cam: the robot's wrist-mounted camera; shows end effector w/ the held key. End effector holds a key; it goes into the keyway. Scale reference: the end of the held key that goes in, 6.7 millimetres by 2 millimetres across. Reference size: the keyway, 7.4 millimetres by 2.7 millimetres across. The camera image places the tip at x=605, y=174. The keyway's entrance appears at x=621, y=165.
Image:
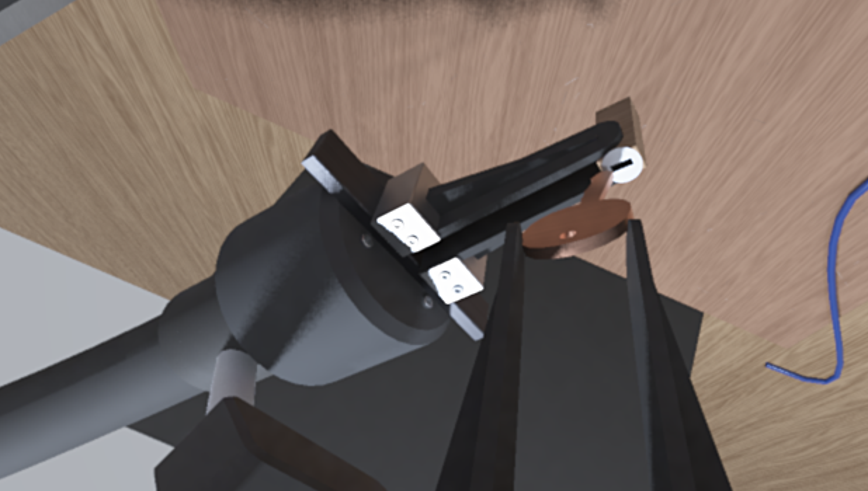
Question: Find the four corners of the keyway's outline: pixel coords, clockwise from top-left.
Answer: x=609, y=166, x=631, y=157, x=634, y=164, x=613, y=172
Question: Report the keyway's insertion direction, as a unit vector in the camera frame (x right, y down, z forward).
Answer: [0.04, -0.68, 0.74]
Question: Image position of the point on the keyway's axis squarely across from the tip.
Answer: x=622, y=166
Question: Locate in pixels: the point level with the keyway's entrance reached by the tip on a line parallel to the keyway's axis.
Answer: x=604, y=173
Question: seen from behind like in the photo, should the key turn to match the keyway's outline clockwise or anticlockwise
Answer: anticlockwise
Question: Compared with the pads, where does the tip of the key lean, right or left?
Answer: right
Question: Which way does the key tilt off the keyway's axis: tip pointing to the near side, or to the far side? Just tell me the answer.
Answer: far side
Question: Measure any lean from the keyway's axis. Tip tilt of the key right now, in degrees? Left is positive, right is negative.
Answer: -9°
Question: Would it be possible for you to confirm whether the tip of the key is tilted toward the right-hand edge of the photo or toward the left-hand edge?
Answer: It is tilted toward the right-hand edge.
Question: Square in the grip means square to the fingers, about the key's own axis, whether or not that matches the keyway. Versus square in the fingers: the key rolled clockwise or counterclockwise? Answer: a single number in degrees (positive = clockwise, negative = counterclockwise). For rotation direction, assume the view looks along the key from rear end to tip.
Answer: -15
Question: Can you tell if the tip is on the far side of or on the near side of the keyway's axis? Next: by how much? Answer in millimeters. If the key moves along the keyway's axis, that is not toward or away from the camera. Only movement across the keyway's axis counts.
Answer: 2.4 mm to the far side
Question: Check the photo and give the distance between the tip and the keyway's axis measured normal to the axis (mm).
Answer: 6.0
